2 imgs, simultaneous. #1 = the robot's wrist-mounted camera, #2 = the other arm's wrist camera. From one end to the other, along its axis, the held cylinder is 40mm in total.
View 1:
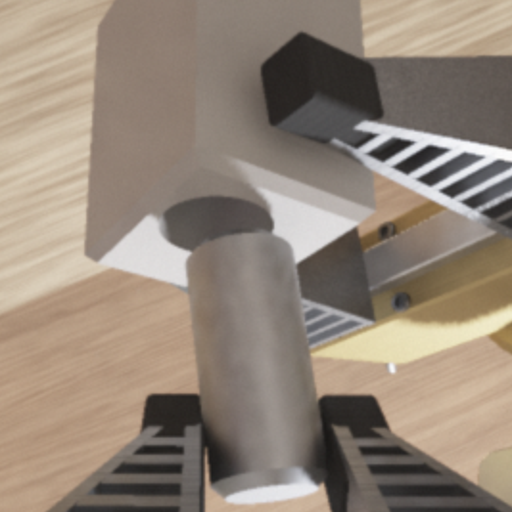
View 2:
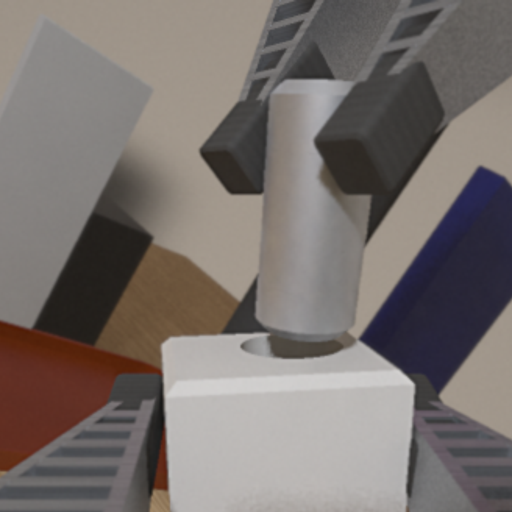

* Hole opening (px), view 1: [216, 227]
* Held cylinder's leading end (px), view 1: [237, 248]
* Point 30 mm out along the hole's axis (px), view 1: [216, 404]
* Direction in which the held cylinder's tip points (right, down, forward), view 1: [-0.11, -0.95, 0.31]
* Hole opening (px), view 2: [291, 345]
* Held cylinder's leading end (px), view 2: [303, 329]
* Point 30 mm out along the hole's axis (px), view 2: [293, 174]
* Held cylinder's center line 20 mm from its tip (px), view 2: [314, 214]
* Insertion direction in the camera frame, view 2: [0.02, 0.96, 0.28]
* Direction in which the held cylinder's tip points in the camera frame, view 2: [-0.05, 0.93, 0.37]
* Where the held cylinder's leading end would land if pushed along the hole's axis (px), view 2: [303, 349]
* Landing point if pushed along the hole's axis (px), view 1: [237, 228]
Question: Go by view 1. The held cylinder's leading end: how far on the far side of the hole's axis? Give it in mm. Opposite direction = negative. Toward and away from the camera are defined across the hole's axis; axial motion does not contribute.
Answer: 0
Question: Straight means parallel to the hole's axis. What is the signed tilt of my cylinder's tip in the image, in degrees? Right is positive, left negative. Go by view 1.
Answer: -7°
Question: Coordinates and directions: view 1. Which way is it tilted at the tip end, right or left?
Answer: left
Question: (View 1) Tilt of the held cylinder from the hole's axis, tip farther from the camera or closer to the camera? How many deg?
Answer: 1 degree closer
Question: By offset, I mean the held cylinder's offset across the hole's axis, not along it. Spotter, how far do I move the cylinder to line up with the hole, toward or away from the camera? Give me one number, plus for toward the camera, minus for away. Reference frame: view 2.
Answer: -3 mm
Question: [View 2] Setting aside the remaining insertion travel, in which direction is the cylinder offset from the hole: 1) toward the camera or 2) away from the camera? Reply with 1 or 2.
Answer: 1
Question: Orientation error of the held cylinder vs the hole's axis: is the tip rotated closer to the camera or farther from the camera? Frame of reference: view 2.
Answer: Farther
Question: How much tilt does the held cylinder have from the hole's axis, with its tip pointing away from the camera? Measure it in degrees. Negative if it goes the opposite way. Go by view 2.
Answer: +5
